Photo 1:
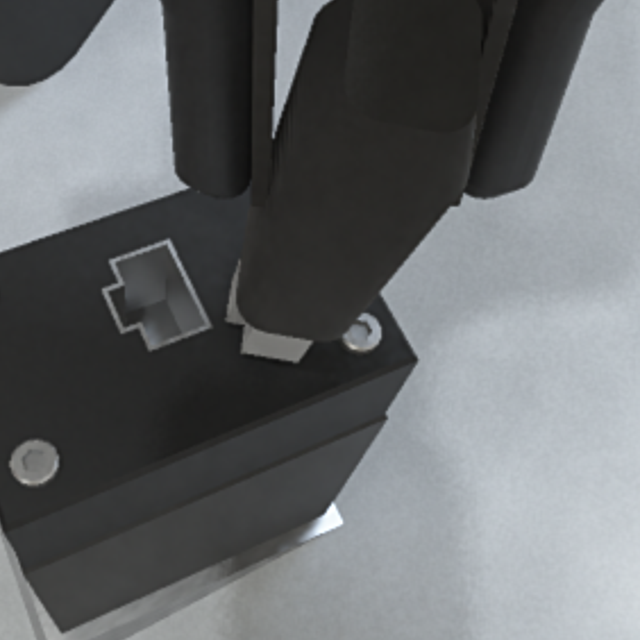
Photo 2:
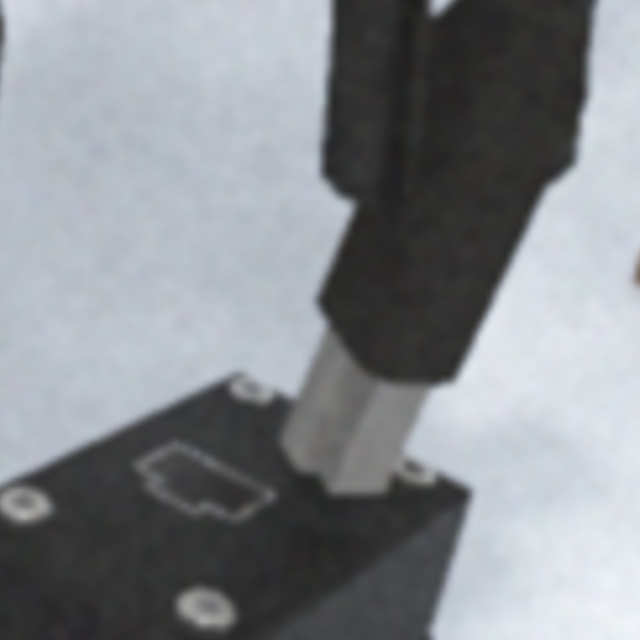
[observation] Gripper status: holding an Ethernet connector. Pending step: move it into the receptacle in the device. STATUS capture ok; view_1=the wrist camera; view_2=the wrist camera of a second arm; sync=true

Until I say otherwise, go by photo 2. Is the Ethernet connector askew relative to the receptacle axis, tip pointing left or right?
Left
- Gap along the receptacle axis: 3.0 mm
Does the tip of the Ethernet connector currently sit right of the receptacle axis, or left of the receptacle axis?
Right
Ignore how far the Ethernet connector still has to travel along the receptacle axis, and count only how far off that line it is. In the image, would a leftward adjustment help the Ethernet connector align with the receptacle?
Yes
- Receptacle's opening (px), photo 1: (159, 293)
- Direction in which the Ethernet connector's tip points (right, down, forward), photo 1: [-0.13, 0.33, 0.94]
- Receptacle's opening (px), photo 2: (204, 481)
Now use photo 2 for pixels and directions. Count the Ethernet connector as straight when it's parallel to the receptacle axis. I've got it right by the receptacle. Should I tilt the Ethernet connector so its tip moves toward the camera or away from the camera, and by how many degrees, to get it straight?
Tip toward the camera, 4°
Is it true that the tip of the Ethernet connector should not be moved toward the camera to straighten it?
No
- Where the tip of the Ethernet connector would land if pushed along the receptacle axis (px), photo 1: (272, 321)
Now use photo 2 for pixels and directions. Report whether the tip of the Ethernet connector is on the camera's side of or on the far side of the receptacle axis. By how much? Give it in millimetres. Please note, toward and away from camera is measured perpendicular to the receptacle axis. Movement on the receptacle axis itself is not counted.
Far side, 6.1 mm
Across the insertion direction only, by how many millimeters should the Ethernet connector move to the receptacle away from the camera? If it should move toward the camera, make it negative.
-6.1 mm
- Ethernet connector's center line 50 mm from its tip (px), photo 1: (400, 77)
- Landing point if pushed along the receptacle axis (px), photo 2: (327, 483)
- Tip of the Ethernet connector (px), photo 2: (333, 458)
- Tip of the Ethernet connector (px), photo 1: (275, 310)
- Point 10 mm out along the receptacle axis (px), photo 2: (224, 396)
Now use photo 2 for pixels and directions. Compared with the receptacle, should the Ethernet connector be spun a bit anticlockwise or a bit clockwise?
anticlockwise
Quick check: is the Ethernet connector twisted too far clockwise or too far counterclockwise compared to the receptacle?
clockwise
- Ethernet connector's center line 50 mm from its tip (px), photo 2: (520, 33)
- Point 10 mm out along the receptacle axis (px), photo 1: (160, 252)
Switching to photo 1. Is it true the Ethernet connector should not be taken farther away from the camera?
No
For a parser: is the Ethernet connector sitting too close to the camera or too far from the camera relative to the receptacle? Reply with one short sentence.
It is too close to the camera.
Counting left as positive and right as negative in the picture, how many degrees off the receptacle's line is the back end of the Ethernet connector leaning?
-4°
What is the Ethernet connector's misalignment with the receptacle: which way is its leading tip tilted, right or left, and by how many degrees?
Left, 4 degrees
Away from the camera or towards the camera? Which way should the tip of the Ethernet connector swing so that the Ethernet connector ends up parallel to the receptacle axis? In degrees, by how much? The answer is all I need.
Towards, 8°
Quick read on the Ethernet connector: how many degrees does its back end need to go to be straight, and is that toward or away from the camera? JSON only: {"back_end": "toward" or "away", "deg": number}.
{"back_end": "away", "deg": 8}
